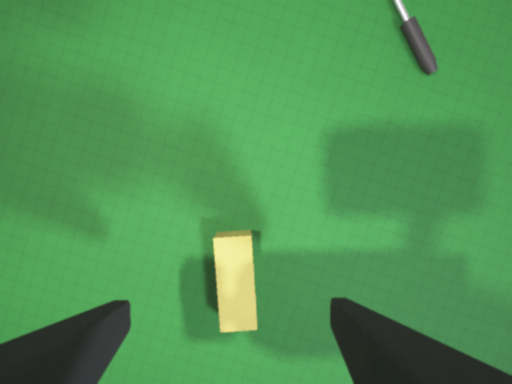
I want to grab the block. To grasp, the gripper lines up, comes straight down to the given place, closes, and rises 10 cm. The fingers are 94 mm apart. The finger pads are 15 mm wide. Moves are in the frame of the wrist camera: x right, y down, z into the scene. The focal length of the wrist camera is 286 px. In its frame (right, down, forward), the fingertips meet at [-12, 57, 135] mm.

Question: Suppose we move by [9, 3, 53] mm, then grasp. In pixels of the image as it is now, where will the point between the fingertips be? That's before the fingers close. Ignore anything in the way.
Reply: [251, 284]

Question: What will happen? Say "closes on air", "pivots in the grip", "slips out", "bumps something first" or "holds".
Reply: holds
